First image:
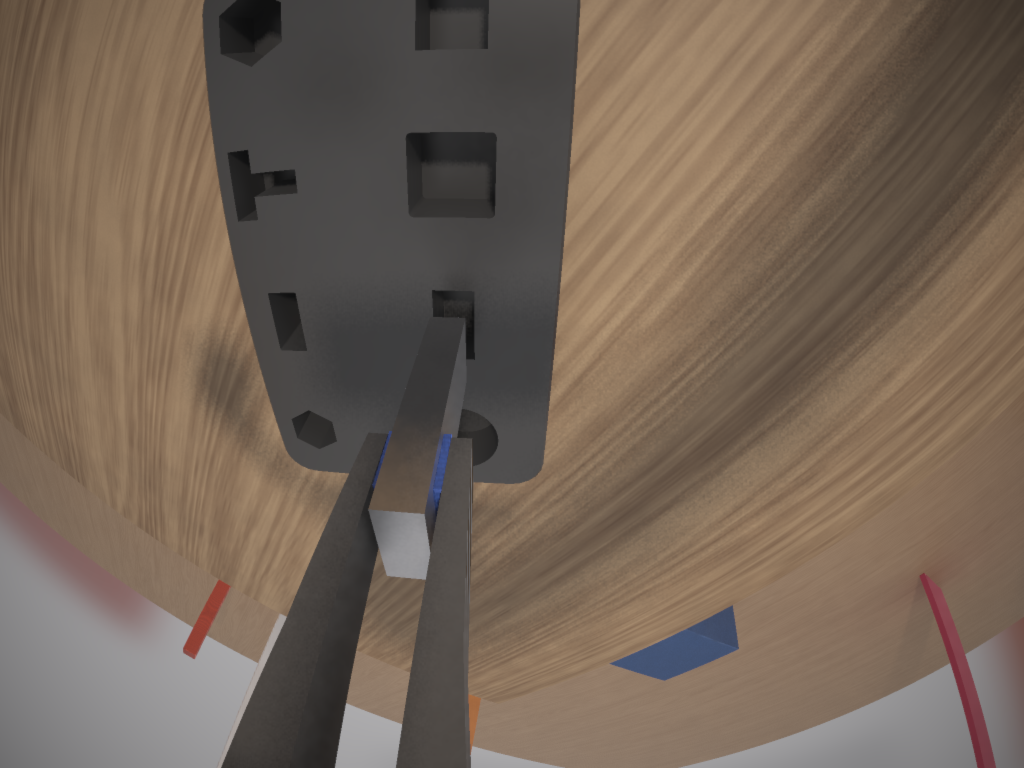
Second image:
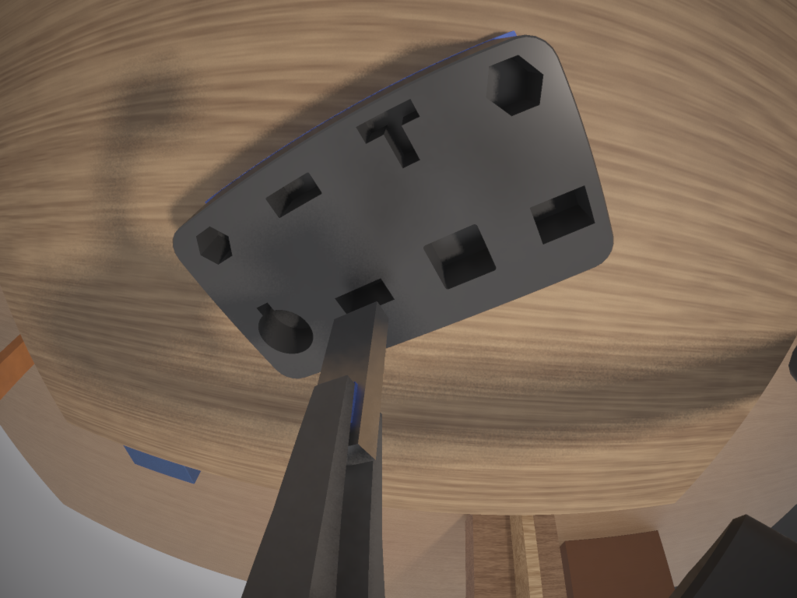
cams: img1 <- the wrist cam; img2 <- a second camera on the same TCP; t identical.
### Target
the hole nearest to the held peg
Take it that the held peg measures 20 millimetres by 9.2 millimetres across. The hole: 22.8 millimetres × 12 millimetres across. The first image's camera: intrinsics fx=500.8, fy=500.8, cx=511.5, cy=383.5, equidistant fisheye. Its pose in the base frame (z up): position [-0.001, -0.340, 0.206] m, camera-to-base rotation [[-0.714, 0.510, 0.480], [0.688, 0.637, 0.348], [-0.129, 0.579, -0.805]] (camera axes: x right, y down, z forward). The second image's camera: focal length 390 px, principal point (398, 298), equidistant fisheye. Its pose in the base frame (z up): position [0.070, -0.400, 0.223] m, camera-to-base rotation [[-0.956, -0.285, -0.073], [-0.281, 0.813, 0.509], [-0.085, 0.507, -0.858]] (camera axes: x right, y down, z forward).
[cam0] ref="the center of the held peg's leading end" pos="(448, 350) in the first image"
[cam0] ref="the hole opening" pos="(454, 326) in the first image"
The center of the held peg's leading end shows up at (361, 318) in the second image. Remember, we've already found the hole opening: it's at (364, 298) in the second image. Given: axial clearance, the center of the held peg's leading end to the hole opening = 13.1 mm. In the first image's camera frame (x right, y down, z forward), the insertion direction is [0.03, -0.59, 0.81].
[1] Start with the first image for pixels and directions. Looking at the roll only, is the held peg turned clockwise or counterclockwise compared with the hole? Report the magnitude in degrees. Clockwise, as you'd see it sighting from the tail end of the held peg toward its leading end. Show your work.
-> Across its leading end, its midline runs from (432, 349) to (465, 350)
Matched to the hole, that would run from (432, 349) to (465, 350)
So it's rolled about 0°
Final answer: 0 deg
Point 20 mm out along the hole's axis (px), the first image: (444, 364)
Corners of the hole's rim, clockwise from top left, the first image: (431, 290), (474, 291), (474, 359), (435, 358)
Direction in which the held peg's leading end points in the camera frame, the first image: [0.03, -0.59, 0.81]
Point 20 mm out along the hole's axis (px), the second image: (358, 329)
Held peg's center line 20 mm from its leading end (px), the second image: (354, 353)
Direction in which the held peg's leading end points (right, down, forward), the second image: [0.04, -0.58, 0.81]
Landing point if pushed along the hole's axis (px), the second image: (364, 299)
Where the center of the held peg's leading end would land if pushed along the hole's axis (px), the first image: (454, 326)

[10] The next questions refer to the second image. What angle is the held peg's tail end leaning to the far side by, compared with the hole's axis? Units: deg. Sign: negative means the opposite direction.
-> 0
